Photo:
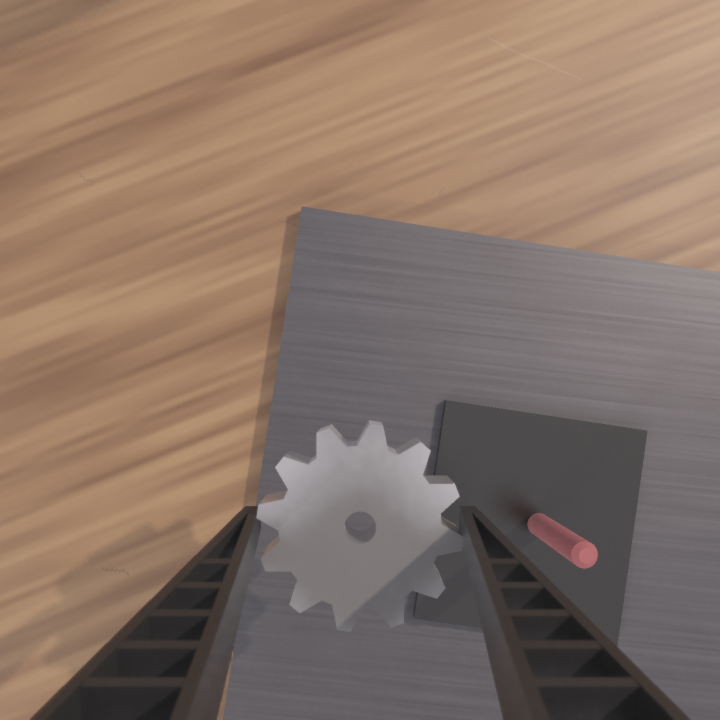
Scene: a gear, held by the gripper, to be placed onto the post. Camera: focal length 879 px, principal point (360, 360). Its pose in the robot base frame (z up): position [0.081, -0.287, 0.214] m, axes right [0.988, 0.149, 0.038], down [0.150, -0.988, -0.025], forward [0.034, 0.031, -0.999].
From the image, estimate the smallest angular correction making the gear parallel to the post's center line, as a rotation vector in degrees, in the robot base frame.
[0, 2, 0]

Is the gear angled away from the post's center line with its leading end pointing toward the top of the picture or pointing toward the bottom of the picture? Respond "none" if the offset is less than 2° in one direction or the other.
none

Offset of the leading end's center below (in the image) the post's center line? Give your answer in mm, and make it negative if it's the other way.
-10.8

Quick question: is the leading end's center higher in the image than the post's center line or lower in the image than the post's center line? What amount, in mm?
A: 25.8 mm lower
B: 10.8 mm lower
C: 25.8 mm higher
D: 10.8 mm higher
D

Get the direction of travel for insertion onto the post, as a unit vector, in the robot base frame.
[0.00, 0.00, -1.00]

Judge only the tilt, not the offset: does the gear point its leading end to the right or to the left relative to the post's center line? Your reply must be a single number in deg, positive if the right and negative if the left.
+2.2

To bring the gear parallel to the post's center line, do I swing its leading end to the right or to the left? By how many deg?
left, 2.2°

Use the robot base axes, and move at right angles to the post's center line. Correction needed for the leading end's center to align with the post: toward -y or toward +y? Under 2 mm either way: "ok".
-y

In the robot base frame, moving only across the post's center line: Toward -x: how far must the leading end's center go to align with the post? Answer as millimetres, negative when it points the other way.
-53.7

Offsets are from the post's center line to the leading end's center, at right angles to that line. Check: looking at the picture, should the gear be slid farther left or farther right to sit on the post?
Farther right

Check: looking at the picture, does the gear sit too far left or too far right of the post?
Too far left
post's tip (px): (586, 556)
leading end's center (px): (360, 515)
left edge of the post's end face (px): (578, 556)
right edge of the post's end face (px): (593, 555)
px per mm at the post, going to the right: 4.3
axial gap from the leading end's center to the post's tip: 8.0 mm
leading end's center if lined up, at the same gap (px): (596, 563)
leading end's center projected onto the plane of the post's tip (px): (358, 510)
